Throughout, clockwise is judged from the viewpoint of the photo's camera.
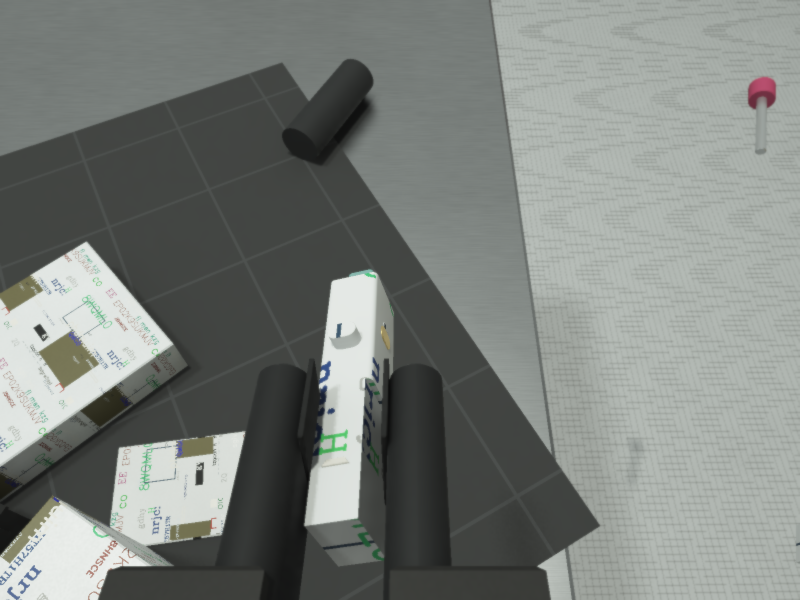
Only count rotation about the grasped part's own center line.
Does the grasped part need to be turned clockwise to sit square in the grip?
Yes

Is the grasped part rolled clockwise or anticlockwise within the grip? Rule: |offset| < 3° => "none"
Anticlockwise
